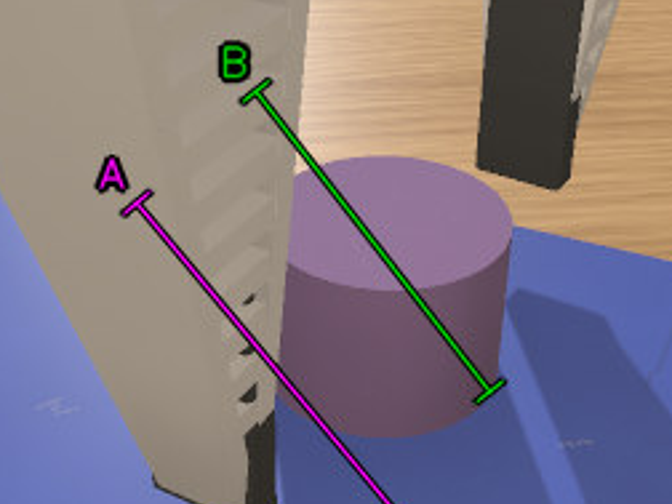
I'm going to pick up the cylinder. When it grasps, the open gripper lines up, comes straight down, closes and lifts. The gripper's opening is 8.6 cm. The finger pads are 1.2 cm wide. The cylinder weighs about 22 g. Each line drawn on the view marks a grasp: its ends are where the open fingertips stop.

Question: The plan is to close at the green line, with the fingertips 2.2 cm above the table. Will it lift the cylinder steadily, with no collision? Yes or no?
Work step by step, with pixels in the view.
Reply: Open fingertips: [255, 91] and [489, 391]
Way in: clear.
The fingers overlap it by 0.4 cm from their tips.
Width at the pads: 3.4 cm
Once gripped, the pads press on it head-on.
Weight: about 22 g
Center of mass: [383, 292], 0.2 cm horizontally from the middle of where it's gripped
The pads can hold that.
Answer: Yes
